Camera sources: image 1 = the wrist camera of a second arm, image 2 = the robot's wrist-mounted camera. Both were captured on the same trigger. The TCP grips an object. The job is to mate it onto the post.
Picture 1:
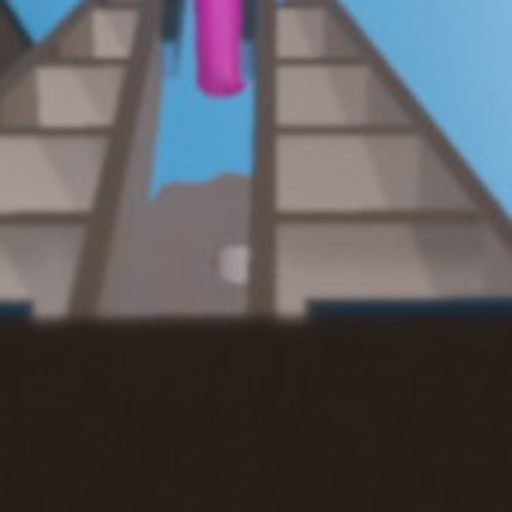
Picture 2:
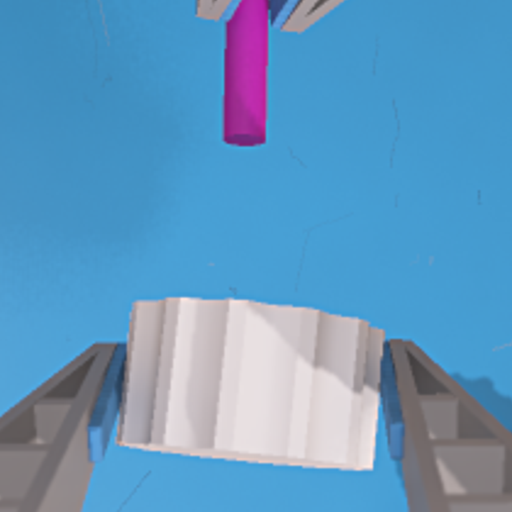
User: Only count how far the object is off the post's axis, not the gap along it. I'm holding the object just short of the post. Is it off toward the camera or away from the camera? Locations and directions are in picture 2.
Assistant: It's off toward the camera.
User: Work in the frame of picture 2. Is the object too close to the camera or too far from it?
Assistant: Too close
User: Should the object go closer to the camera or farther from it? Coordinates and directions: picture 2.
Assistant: Farther
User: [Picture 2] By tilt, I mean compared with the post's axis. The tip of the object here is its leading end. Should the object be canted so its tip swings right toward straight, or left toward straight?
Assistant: Left
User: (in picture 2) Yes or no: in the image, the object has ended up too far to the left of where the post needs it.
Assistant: No
